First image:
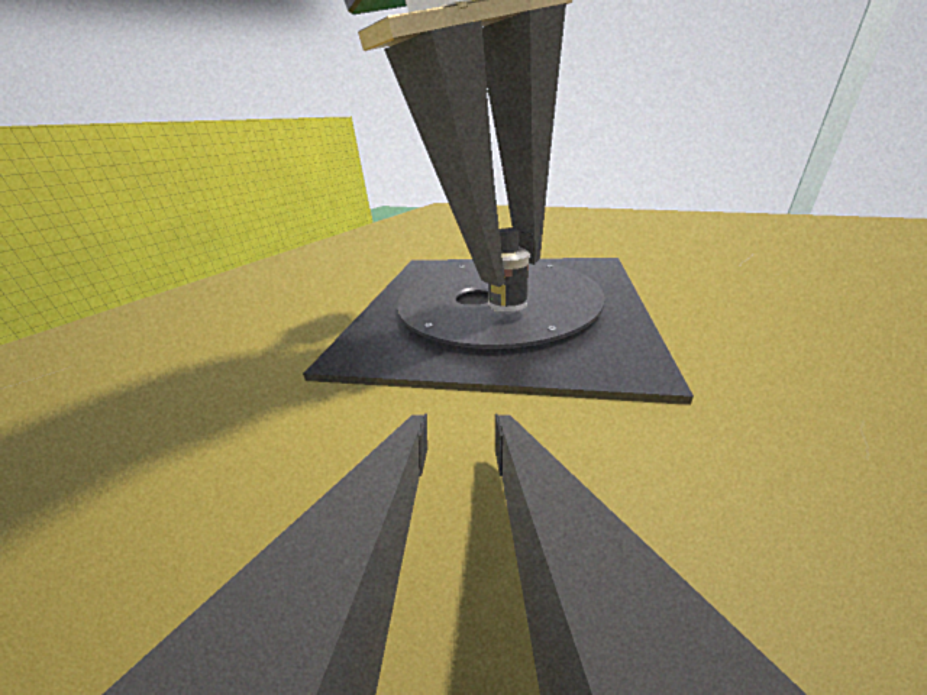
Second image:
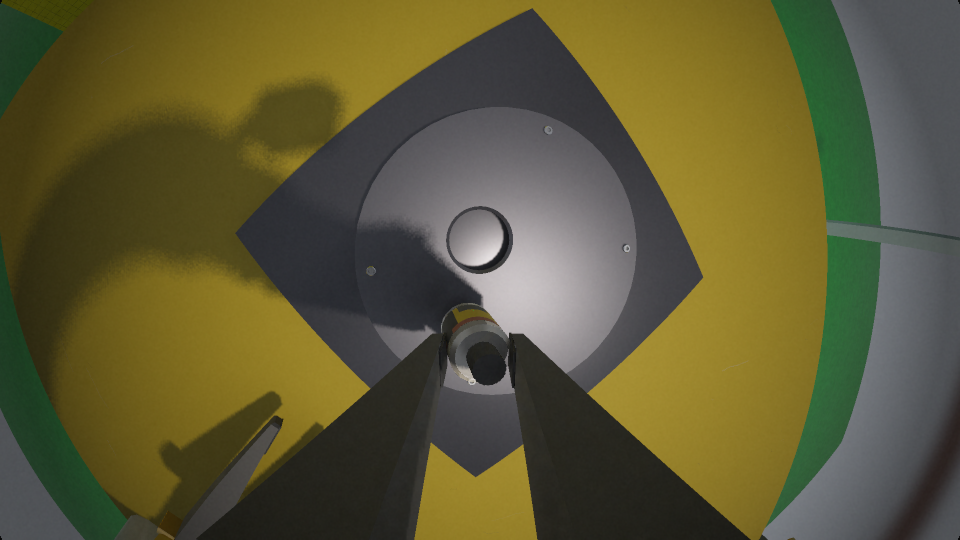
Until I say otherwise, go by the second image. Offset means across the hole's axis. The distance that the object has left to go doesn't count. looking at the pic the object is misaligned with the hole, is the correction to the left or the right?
to the right
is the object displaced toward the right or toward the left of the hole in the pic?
toward the left
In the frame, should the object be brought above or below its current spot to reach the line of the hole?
Above
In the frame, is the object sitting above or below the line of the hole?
Below
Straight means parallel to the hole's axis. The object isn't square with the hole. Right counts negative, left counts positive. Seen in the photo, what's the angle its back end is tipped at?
-2°
